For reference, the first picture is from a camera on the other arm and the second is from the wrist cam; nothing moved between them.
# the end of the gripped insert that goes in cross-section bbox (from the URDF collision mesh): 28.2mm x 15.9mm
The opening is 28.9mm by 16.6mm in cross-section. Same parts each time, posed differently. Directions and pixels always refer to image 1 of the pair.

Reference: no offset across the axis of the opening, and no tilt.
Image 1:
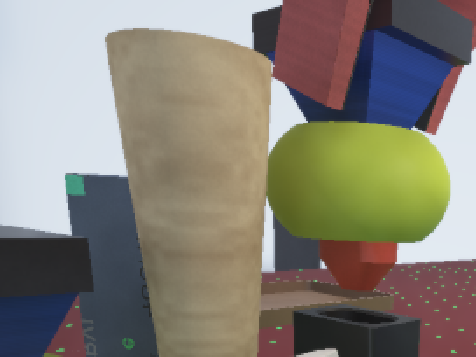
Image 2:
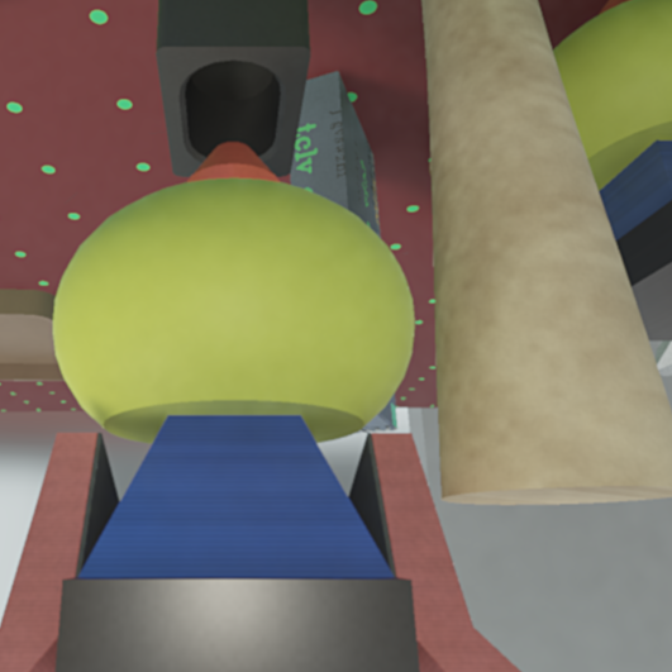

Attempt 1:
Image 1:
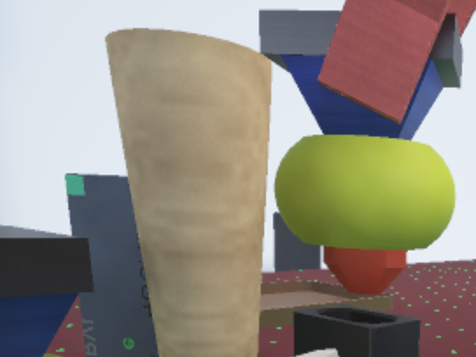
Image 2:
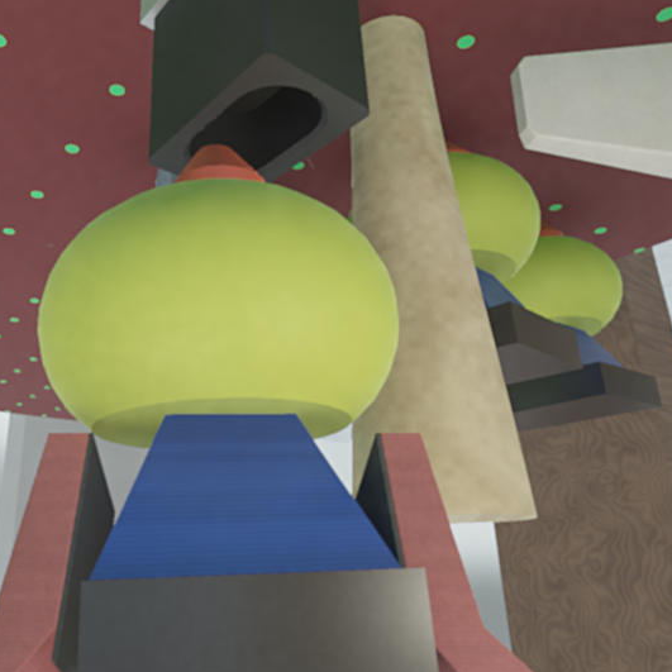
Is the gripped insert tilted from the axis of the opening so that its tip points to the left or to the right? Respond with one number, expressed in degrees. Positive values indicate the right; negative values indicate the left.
0
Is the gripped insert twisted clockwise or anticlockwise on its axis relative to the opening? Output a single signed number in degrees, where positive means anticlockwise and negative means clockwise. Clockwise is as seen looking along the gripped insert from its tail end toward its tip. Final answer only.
30
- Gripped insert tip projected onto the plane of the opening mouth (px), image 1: [364, 311]

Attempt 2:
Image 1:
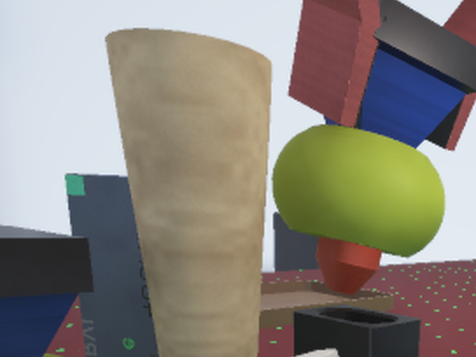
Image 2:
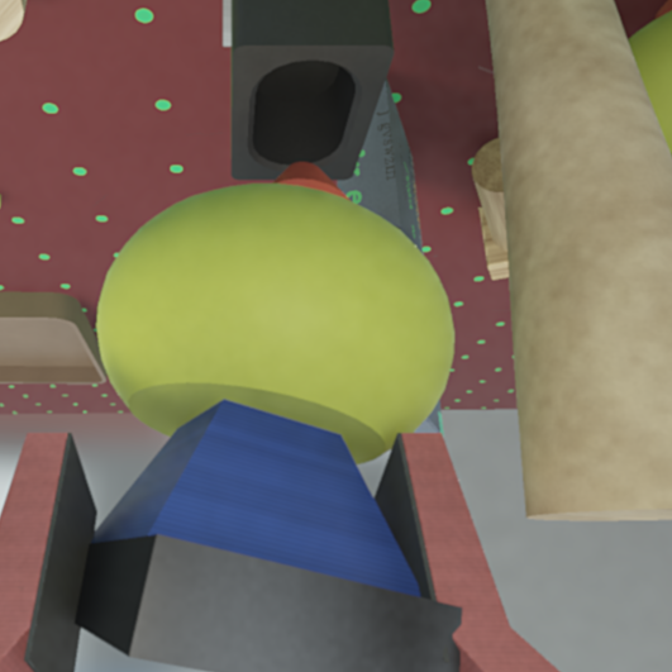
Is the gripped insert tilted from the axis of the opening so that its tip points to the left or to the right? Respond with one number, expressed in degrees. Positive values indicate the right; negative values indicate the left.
-11
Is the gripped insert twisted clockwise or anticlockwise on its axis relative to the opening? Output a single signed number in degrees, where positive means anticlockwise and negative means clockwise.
-20
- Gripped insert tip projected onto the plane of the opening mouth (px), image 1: [340, 311]

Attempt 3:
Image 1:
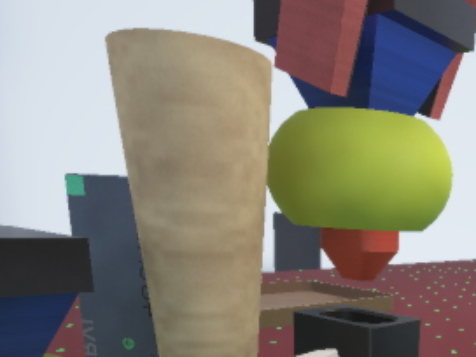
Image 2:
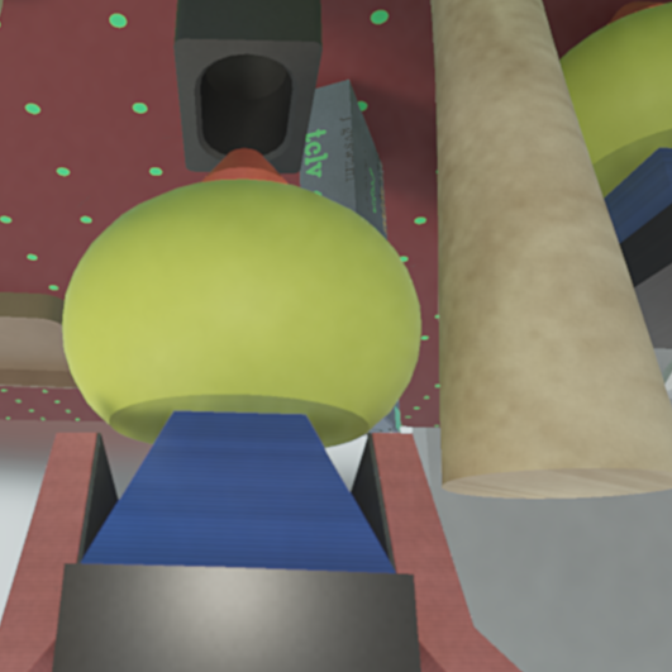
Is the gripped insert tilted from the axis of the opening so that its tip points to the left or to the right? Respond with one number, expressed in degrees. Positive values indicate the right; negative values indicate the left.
0
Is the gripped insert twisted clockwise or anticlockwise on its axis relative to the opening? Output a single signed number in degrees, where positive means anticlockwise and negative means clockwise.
0
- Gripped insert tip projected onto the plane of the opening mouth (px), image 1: [357, 315]

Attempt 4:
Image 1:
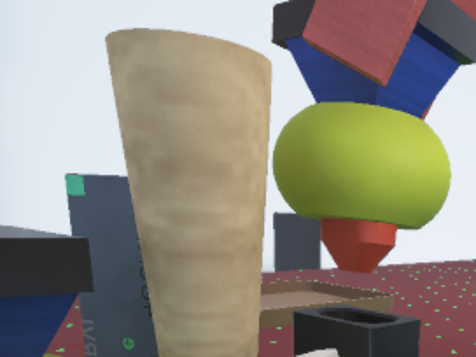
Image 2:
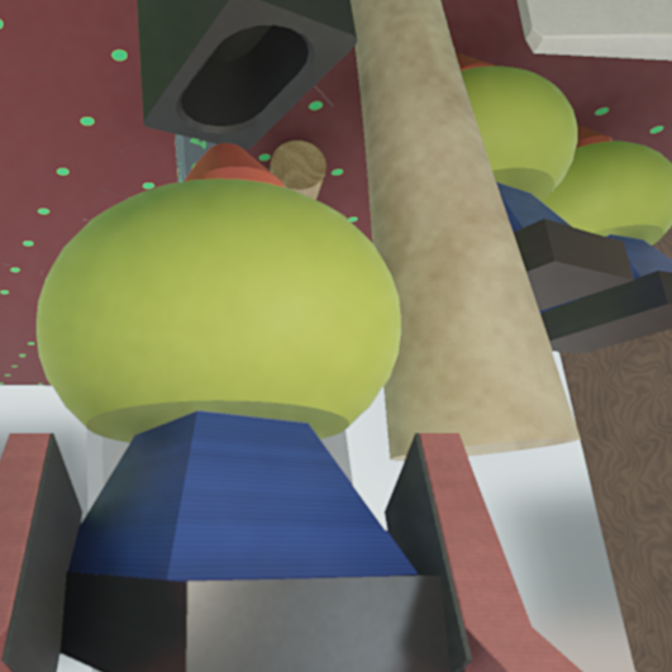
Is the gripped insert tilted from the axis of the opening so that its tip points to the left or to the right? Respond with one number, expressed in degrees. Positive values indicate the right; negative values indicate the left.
-4
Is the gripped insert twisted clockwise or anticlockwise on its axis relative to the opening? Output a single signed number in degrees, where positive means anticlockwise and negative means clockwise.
0
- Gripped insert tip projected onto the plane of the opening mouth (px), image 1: [353, 311]
